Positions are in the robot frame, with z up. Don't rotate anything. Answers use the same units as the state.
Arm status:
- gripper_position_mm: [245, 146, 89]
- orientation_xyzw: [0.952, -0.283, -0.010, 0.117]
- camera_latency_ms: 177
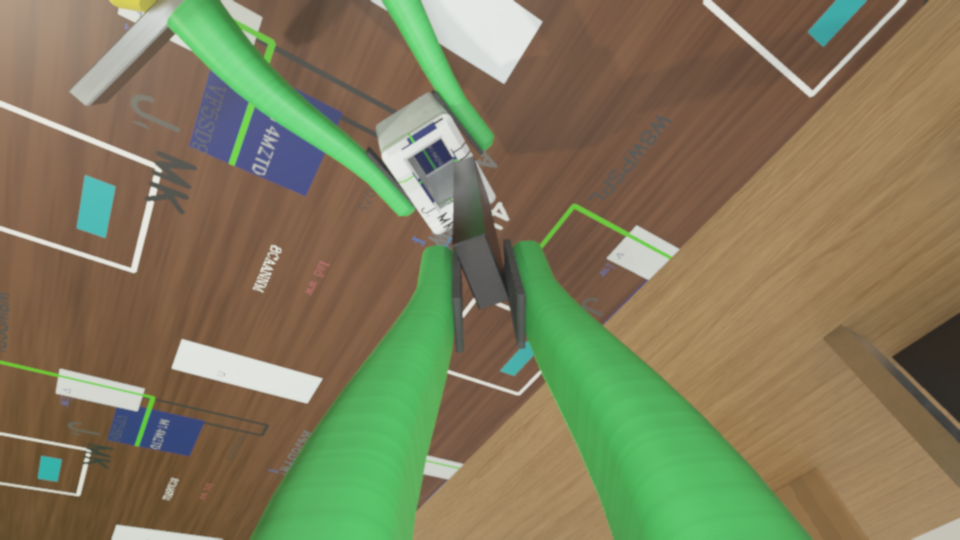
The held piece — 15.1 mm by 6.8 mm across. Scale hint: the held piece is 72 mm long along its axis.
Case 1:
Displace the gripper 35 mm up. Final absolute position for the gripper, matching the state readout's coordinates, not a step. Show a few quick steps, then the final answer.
Now at [245, 146, 89]
Move by [0, 0, 35]
x: 245 + 0 = 245
y: 146 + 0 = 146
z: 89 + 35 = 124
Answer: [245, 146, 124]
